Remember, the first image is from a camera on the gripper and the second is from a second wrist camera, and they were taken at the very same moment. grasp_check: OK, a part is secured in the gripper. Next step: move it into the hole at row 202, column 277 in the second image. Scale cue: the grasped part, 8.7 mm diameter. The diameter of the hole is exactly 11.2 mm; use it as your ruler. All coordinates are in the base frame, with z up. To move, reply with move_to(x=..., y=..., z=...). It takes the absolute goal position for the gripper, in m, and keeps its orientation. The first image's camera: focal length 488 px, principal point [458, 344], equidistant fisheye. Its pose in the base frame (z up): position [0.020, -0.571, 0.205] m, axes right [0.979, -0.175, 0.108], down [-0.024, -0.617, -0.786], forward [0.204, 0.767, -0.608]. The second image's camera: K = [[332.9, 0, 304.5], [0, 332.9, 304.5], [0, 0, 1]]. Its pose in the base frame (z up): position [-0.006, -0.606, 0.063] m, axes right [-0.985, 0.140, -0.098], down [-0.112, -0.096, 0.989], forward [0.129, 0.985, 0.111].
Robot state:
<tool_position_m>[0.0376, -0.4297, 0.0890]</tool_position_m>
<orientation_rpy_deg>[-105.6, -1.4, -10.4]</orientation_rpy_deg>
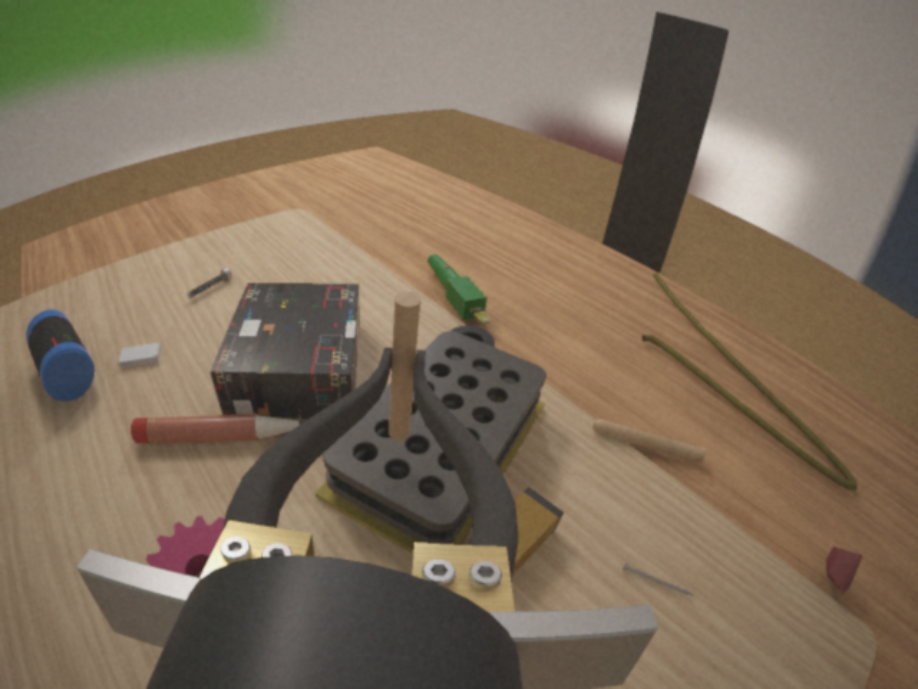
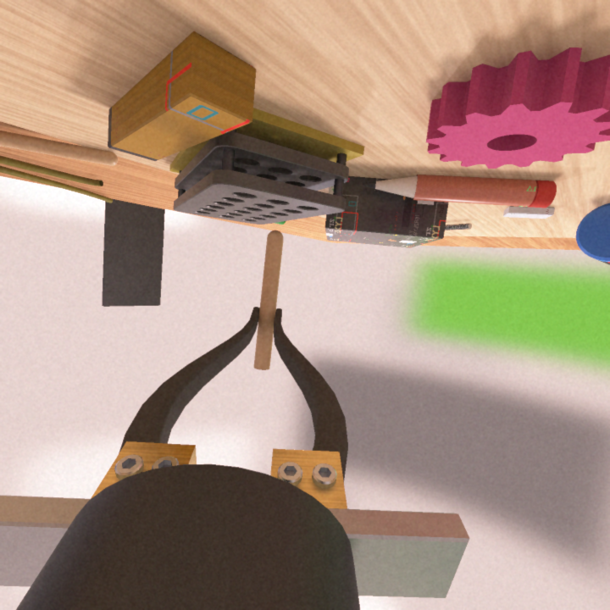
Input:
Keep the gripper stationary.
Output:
move_to(x=0.0376, y=-0.4297, z=0.0890)
